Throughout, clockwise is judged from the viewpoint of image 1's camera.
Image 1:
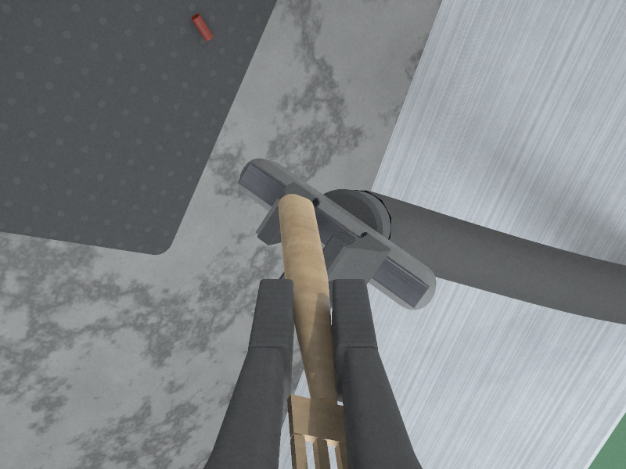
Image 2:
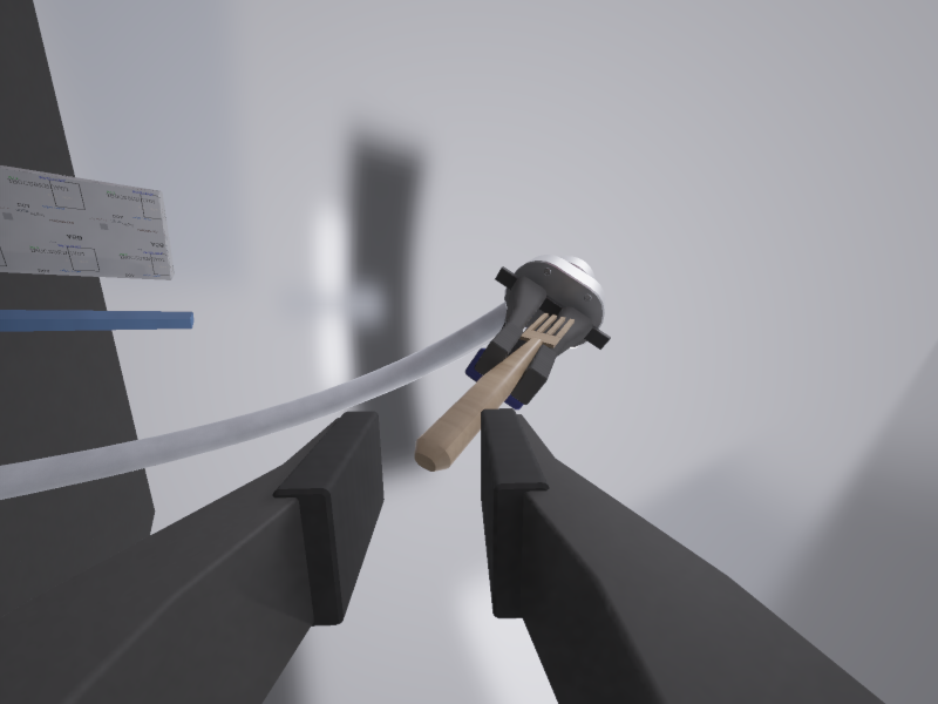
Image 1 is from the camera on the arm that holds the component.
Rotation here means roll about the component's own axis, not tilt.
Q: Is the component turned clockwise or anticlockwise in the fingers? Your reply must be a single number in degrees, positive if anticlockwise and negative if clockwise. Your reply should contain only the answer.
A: -26
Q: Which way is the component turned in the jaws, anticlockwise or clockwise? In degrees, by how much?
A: Clockwise, 26 degrees
